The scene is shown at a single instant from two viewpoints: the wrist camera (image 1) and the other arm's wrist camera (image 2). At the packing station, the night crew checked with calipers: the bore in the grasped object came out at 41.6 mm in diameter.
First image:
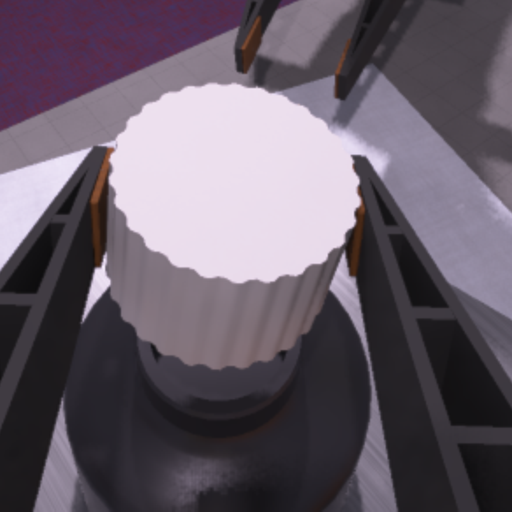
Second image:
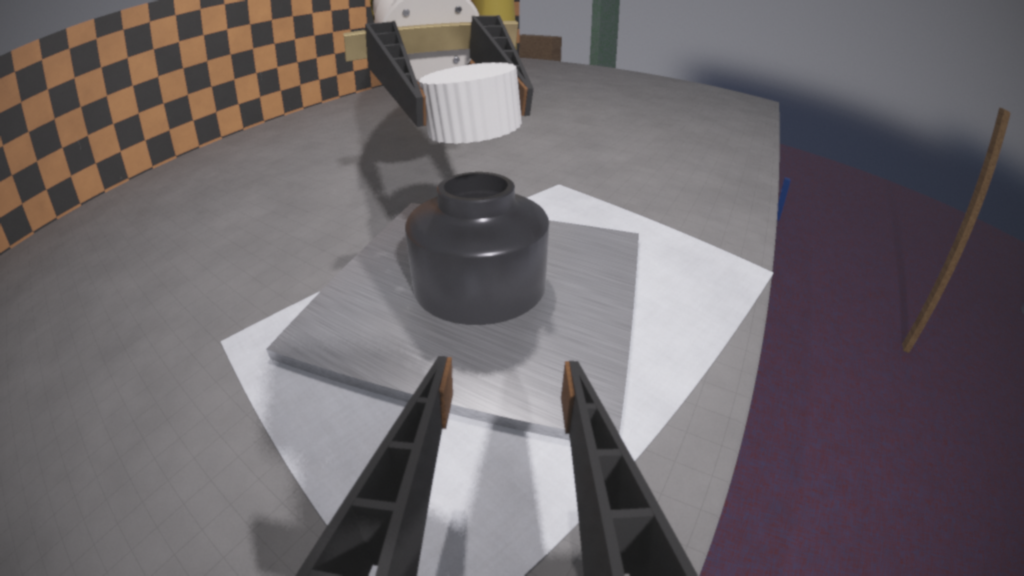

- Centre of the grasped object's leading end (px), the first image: [217, 258]
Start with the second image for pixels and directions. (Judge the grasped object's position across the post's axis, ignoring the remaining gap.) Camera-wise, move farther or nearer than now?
Nearer
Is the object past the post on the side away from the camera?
Yes
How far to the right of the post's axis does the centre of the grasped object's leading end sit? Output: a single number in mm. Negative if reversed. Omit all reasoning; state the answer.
+0.3
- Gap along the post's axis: 30.2 mm
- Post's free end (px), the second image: [475, 184]
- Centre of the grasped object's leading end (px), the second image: [474, 127]
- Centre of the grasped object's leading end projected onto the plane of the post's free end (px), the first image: [216, 334]
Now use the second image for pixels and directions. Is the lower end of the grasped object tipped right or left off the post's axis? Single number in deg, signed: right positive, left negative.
+6
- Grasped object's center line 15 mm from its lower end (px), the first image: [227, 213]
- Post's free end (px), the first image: [219, 328]
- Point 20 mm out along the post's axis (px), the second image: [474, 148]
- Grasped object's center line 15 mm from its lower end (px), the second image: [470, 98]
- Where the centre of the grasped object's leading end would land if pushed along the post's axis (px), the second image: [476, 183]
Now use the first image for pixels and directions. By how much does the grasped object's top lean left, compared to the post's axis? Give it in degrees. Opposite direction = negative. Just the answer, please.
-6
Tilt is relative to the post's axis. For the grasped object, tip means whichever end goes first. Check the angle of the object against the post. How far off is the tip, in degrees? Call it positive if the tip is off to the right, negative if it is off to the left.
-6°
